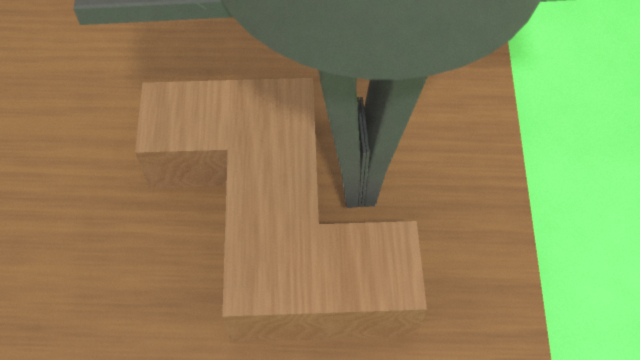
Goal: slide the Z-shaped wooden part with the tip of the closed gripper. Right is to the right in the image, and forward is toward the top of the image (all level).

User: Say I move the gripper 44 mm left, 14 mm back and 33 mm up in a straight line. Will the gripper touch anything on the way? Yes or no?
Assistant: Yes
